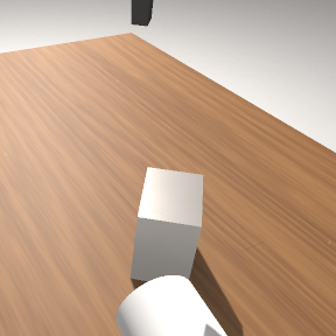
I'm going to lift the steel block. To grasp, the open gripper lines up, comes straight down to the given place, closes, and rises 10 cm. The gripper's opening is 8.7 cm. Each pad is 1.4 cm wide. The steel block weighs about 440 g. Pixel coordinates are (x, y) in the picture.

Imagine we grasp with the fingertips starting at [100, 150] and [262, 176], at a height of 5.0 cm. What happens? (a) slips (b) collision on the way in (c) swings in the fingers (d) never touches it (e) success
d
